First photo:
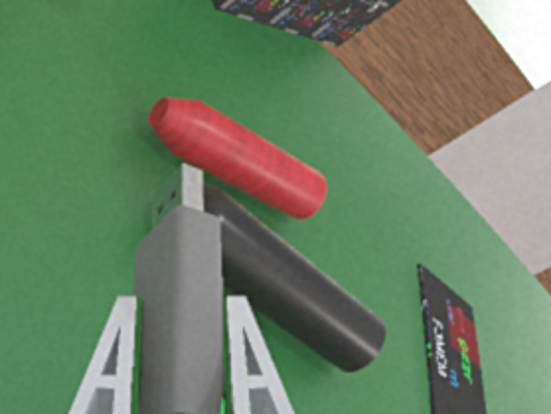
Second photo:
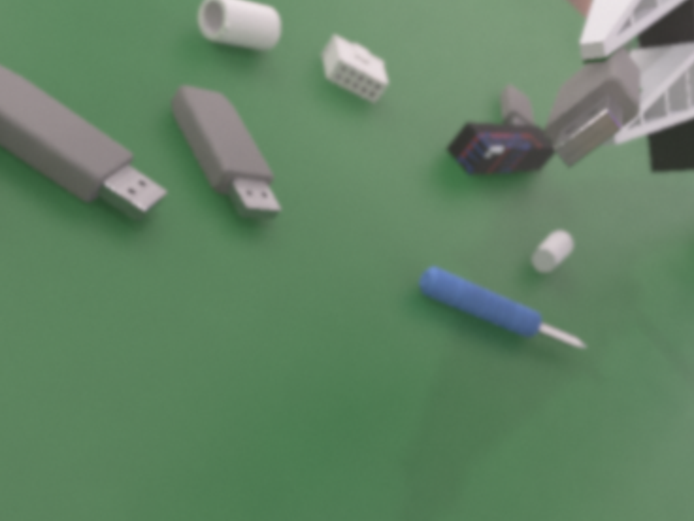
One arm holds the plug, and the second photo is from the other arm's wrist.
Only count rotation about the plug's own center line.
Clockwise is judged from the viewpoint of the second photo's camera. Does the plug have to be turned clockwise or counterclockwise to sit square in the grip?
Clockwise

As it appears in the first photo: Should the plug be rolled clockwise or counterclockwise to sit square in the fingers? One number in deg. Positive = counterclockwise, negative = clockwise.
30

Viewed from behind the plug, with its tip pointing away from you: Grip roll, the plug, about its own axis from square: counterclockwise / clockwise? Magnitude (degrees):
Clockwise, 30 deg
